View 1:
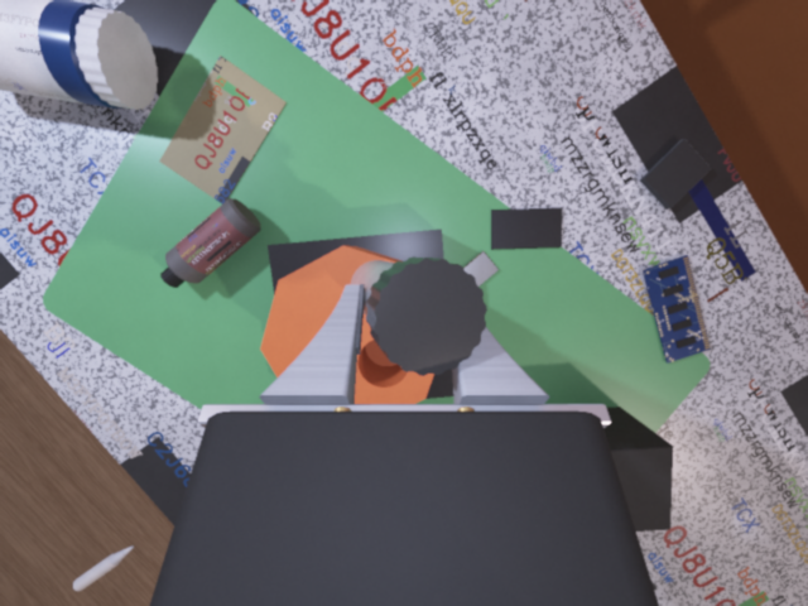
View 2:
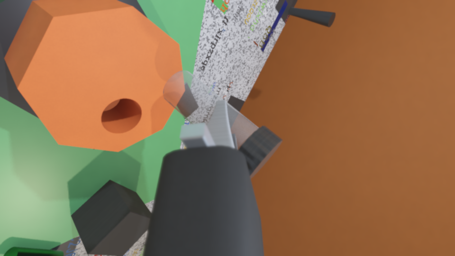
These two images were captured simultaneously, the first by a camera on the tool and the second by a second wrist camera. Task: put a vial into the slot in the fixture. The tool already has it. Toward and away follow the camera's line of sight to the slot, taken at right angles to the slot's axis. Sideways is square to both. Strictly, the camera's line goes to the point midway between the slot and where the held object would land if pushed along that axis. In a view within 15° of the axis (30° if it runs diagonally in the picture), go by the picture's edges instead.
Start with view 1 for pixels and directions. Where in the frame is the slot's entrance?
(383, 362)
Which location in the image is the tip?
(377, 287)
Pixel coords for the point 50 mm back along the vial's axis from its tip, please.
(402, 301)
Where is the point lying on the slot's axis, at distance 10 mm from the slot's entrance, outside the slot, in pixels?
(382, 368)
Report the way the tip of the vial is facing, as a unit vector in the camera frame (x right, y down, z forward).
[-0.26, -0.14, 0.96]
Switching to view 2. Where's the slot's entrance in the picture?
(122, 116)
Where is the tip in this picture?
(177, 86)
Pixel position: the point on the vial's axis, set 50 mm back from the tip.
(224, 126)
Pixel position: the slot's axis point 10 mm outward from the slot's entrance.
(129, 122)
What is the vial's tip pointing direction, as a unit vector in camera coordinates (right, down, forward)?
[-0.72, -0.62, 0.31]
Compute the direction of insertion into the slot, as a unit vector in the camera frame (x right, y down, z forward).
[-0.70, -0.48, 0.52]
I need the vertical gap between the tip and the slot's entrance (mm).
13.1 mm
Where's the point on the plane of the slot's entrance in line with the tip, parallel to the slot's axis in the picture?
(167, 79)
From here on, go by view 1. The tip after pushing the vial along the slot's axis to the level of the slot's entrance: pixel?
(379, 284)
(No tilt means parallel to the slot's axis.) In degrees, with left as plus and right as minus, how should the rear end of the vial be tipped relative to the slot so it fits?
+15°
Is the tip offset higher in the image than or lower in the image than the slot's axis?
higher
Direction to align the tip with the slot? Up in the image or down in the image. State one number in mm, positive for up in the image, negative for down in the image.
-43.5
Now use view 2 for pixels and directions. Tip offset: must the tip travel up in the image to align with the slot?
no
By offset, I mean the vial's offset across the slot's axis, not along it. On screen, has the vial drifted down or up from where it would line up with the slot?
Up
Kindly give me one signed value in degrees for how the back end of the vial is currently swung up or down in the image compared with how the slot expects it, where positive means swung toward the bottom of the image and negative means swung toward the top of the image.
+4°
